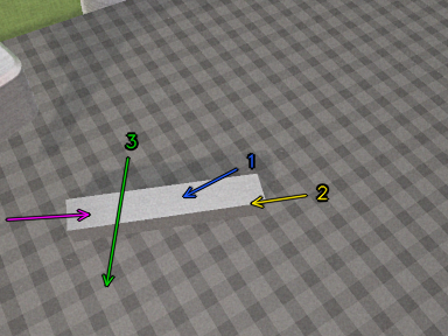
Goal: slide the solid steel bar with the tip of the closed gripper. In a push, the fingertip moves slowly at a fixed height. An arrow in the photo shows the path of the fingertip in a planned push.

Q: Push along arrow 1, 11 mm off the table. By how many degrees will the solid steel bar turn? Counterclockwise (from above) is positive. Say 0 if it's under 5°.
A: -12
